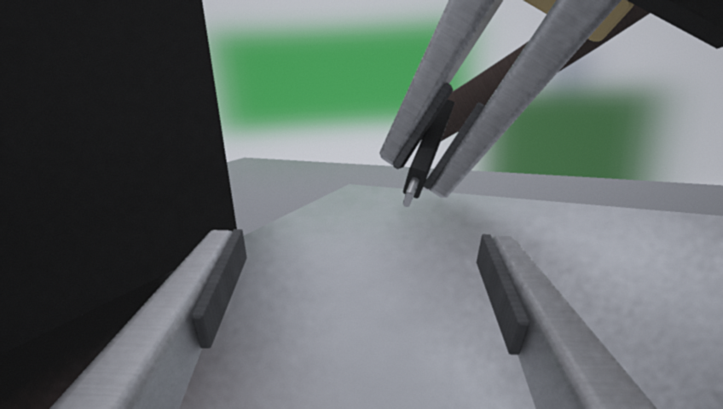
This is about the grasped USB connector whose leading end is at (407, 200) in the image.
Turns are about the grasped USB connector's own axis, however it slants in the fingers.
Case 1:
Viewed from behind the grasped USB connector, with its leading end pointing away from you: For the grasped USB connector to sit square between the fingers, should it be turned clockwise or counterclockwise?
counterclockwise
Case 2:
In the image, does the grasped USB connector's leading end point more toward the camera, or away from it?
toward
